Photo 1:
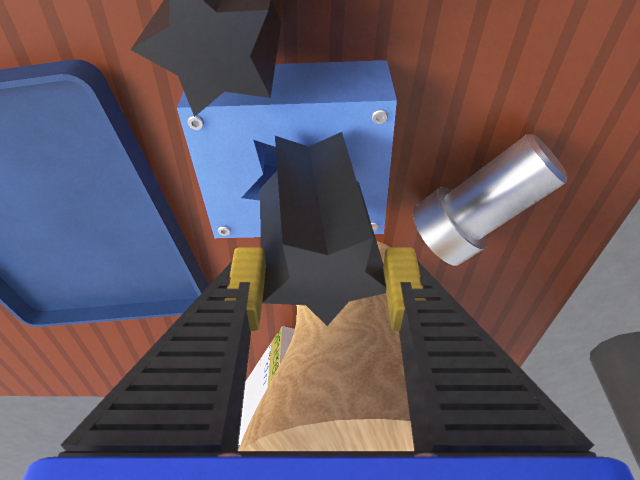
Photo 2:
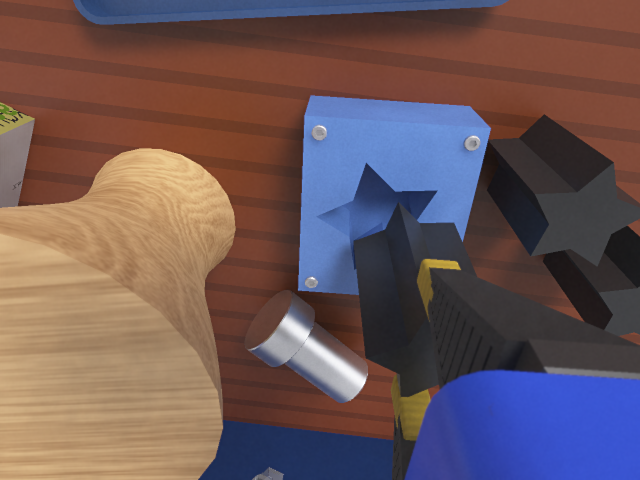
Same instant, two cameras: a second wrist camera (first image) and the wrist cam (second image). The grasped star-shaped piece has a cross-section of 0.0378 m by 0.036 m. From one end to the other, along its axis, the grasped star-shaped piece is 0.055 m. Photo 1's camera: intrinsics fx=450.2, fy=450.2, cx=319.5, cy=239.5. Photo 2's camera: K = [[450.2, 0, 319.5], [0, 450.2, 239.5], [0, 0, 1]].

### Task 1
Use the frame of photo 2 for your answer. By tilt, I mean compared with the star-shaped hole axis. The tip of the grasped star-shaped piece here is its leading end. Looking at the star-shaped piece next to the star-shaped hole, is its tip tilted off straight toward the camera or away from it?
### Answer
Its tip is tilted off toward the camera.
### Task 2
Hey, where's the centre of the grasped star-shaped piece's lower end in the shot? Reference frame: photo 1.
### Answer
(309, 172)
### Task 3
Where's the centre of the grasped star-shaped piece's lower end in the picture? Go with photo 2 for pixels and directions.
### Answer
(404, 244)
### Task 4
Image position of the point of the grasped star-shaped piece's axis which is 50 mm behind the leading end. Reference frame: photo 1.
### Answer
(325, 269)
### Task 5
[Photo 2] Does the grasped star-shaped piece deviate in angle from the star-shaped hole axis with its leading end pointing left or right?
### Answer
left
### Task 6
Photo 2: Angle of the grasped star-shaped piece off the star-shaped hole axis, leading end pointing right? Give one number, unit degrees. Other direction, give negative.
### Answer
-2
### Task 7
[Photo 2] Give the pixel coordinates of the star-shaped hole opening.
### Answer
(379, 221)
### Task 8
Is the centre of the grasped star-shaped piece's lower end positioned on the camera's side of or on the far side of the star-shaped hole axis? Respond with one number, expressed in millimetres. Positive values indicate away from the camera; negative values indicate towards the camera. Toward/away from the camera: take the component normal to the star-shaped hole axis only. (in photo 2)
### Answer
8
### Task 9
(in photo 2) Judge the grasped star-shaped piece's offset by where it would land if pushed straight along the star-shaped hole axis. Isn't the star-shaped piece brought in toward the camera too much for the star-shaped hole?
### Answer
No
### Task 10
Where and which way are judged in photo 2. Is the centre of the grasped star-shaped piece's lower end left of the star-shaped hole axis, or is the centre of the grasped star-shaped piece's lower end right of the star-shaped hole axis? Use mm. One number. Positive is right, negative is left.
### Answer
8
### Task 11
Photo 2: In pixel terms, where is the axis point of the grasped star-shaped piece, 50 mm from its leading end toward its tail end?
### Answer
(431, 347)
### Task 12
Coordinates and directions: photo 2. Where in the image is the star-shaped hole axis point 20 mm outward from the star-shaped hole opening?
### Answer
(383, 247)
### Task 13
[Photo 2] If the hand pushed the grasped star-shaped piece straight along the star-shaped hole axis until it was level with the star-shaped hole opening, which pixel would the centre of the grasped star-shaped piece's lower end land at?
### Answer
(402, 235)
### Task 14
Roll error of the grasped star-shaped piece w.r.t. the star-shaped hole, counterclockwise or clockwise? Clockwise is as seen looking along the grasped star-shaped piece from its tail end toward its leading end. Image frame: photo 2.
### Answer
clockwise
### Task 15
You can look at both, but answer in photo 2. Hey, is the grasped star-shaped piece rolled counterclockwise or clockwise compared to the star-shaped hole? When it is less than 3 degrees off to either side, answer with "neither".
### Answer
neither
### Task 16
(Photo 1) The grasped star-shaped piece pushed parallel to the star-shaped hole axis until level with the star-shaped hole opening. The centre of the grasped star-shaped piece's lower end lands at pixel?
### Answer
(309, 160)
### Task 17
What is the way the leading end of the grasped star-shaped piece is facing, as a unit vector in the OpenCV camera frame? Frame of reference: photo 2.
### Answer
[0.00, -0.60, 0.80]
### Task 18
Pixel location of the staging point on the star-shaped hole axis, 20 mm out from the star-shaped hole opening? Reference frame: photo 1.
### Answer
(295, 216)
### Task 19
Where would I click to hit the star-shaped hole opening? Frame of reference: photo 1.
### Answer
(296, 181)
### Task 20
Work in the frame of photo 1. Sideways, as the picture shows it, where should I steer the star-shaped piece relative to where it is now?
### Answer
Further left
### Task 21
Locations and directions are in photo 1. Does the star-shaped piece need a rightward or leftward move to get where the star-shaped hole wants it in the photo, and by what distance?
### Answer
Leftward, 5 mm
